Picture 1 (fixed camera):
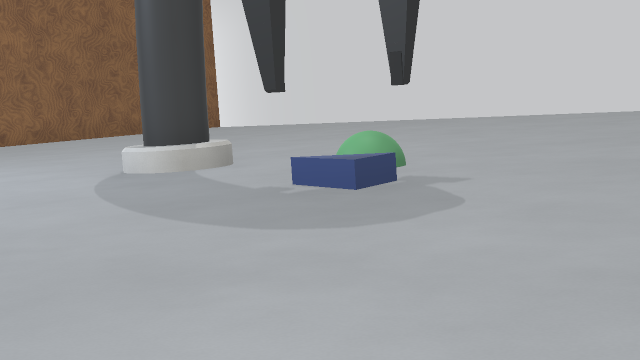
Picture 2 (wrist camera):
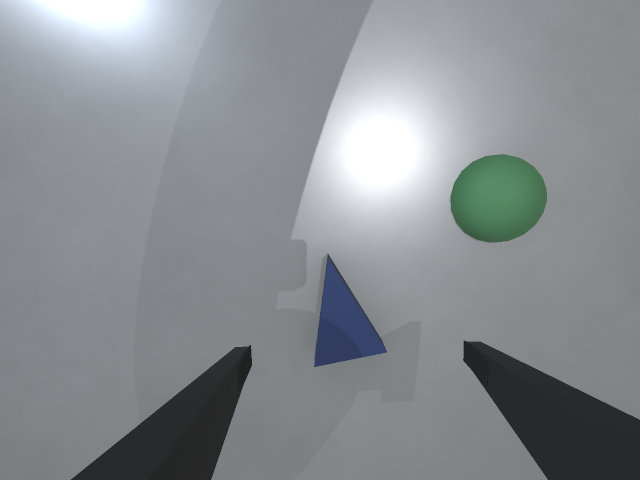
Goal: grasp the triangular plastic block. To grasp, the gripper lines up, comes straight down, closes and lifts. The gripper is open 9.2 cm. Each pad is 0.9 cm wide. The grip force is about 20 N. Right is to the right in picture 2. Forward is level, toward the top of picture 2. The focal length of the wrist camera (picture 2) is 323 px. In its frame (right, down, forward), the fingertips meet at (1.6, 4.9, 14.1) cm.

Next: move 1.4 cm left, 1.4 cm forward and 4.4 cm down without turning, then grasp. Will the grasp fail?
No

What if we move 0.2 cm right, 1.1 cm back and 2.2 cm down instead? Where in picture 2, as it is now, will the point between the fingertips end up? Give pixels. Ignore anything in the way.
(355, 354)
